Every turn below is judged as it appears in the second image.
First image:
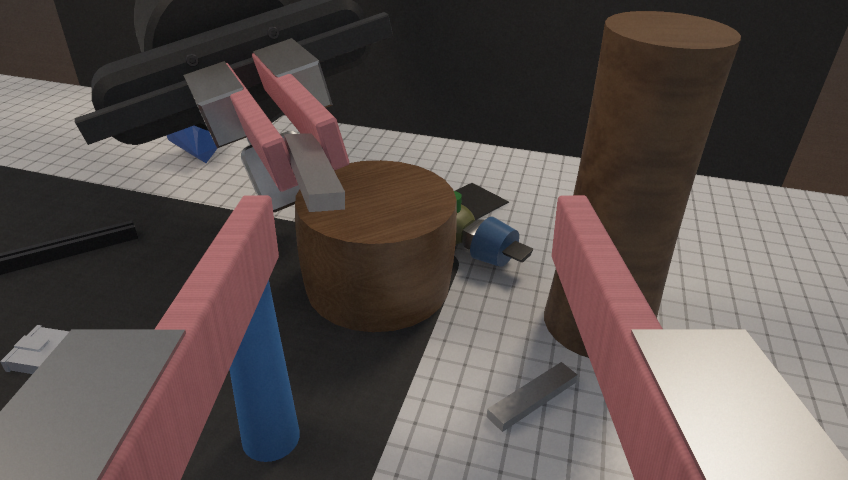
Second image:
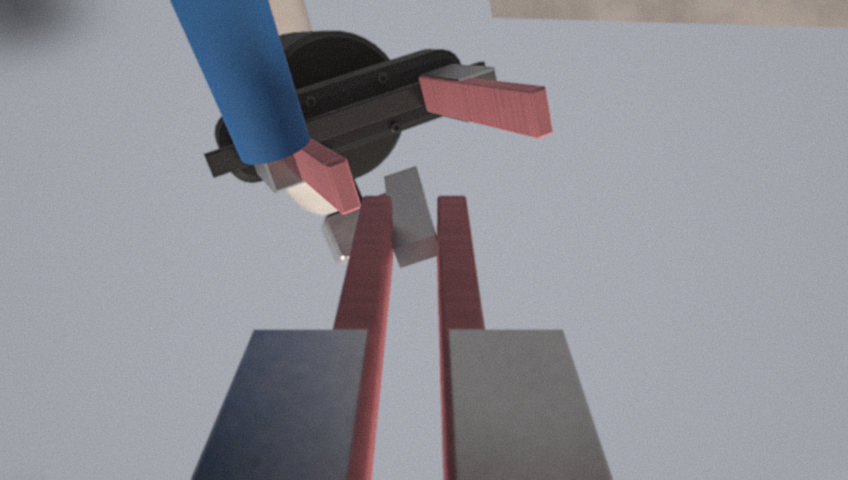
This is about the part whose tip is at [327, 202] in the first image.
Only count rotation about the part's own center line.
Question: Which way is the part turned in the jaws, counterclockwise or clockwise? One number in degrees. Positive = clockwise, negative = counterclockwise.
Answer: -18
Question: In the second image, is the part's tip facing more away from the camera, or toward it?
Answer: Away
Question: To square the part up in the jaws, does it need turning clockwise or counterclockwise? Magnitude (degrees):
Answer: Clockwise, 18°
